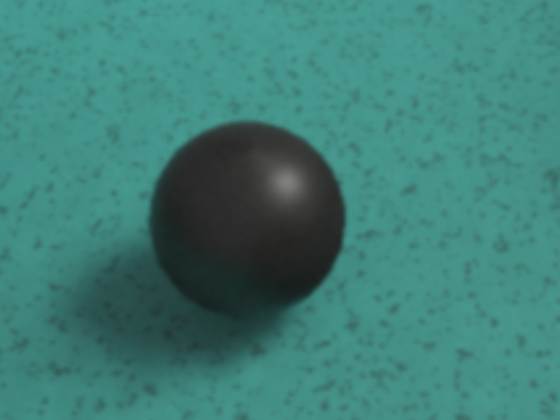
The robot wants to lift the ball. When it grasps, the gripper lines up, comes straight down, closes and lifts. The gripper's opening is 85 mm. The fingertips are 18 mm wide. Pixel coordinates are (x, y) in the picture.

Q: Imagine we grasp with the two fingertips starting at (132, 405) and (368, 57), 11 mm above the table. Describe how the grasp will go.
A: It's held firmly, and lifts cleanly.
